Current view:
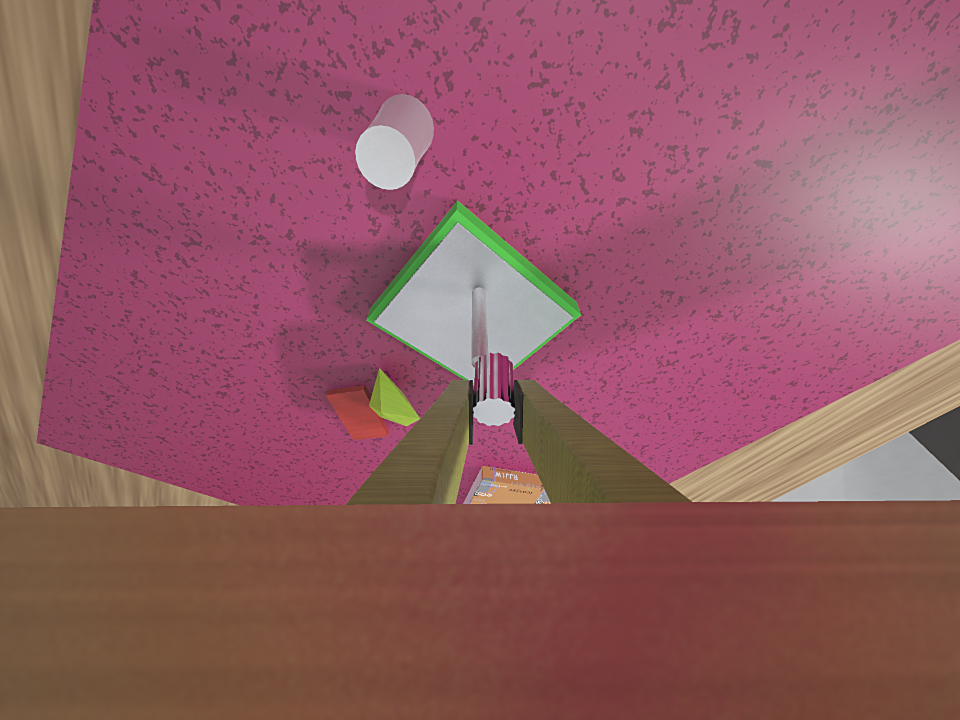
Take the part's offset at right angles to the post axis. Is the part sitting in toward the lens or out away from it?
in
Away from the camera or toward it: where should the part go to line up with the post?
Away from it
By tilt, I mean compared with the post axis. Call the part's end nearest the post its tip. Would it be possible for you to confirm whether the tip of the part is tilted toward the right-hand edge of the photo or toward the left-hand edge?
It is tilted toward the right-hand edge.
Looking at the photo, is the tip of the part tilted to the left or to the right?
To the right.
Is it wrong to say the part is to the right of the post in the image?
No
